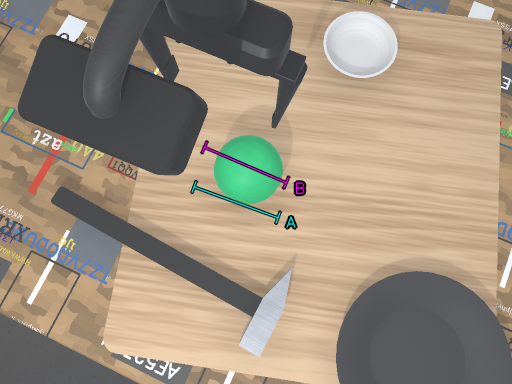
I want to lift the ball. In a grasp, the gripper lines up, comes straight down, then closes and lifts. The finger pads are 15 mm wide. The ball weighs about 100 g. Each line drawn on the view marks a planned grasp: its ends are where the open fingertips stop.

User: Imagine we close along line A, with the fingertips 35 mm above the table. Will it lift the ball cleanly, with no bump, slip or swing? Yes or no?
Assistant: No
